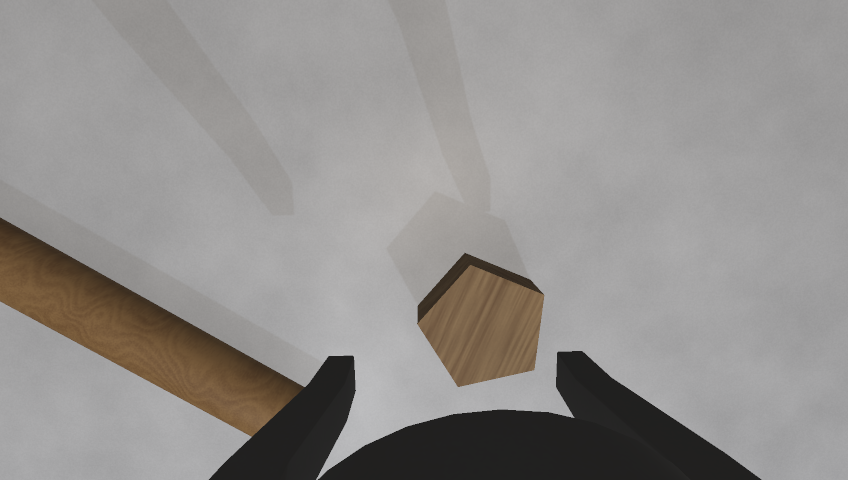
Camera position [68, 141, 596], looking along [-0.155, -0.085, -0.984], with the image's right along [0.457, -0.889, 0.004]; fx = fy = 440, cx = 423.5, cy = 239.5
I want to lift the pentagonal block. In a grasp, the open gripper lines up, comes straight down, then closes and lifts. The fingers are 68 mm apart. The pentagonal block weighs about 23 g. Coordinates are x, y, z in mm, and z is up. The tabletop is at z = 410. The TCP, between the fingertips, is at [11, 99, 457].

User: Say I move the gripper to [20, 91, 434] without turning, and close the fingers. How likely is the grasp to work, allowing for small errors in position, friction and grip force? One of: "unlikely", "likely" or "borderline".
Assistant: borderline

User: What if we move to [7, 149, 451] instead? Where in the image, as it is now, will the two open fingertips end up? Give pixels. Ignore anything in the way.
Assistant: [222, 312] and [421, 308]

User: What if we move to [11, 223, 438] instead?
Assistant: [48, 201] and [239, 197]
